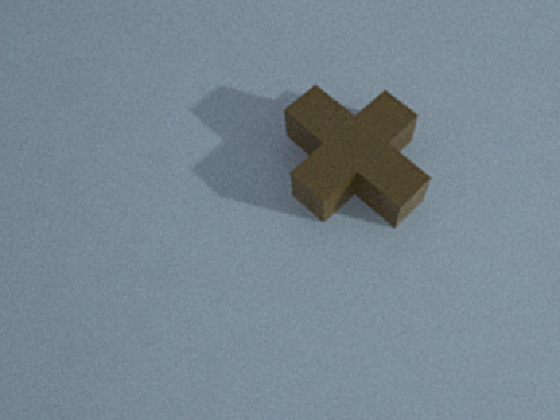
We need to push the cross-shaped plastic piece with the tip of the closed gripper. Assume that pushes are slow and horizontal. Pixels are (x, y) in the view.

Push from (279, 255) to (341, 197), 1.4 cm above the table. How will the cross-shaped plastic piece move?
It slides, and turns counterclockwise by about 5° (seen from above).
